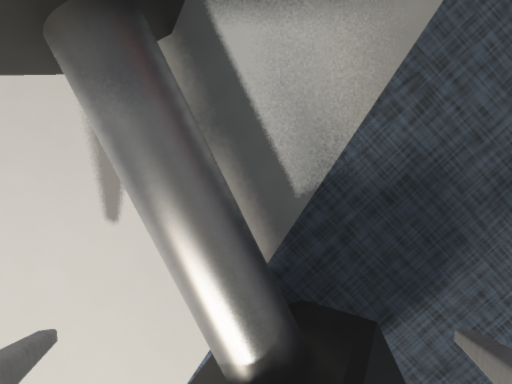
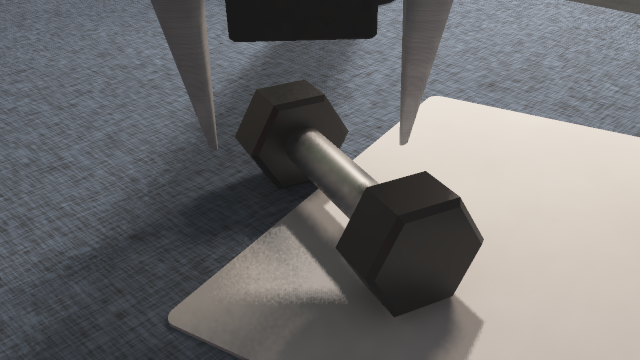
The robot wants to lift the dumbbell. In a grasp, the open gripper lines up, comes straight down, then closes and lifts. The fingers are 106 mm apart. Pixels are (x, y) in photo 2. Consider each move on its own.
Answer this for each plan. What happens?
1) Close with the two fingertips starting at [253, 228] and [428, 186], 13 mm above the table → It's held firmly, and lifts cleanly.
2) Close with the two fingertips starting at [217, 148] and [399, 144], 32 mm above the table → It slips out of the fingers as they lift.
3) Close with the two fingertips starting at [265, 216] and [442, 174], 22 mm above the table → It's held firmly, and lifts cleanly.
